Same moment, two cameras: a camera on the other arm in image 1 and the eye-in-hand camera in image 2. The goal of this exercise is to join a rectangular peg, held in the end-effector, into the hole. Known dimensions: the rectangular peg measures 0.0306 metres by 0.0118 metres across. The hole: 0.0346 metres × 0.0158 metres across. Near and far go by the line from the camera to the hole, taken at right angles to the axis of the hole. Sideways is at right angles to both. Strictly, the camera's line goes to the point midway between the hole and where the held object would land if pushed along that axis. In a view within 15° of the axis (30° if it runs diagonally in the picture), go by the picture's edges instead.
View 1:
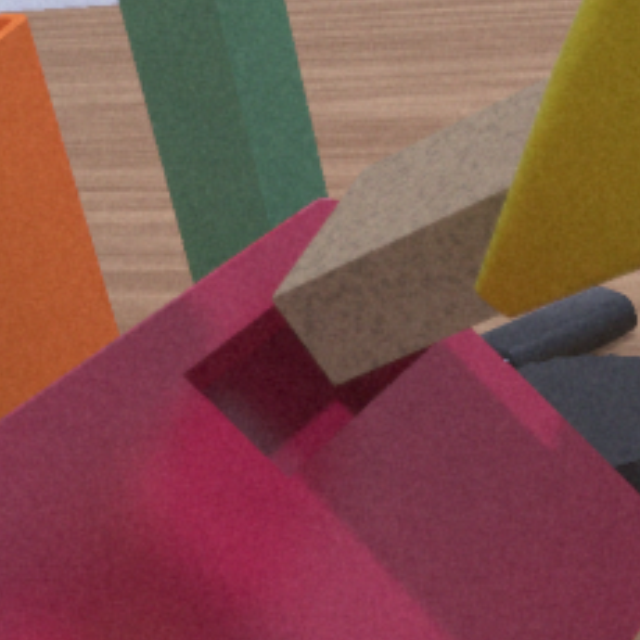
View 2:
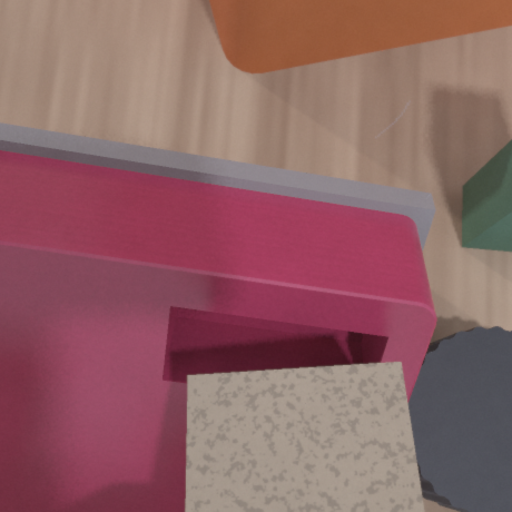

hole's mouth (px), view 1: (319, 356)
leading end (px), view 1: (349, 271)
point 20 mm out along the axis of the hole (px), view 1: (408, 252)
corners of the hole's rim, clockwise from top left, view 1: (182, 374), (347, 249), (438, 340), (288, 478)
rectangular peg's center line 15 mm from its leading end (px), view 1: (456, 222)
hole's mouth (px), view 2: (273, 359)
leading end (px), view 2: (295, 385)
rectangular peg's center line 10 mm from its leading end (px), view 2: (300, 450)
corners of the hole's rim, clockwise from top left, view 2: (170, 306), (388, 336), (366, 406), (162, 380)
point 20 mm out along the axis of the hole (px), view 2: (268, 455)
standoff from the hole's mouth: 9.6 mm
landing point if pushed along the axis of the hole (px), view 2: (296, 343)
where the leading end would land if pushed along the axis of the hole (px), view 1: (308, 320)
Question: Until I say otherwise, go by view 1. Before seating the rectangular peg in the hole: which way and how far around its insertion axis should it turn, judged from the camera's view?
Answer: clockwise 10.8°
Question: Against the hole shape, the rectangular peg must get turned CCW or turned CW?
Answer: CW
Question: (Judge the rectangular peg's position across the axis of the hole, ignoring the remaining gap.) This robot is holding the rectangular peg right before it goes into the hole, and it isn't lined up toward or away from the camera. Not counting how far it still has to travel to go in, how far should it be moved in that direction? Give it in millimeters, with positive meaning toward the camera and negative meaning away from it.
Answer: +3.5 mm
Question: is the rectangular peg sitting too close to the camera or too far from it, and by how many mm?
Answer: too far from the camera, 3.5 mm
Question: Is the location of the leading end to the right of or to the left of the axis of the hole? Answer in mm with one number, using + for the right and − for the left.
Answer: -3.6
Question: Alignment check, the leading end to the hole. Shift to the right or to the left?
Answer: right
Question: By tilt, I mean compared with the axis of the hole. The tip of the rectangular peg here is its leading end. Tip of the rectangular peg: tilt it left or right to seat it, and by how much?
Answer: Right by 21.0°
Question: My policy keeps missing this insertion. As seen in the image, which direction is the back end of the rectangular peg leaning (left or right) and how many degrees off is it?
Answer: Right, 21.0 degrees
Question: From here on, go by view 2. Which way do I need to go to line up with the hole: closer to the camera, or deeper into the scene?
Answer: Deeper into the scene.
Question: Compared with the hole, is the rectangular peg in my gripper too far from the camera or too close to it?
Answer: It's too close to the camera.
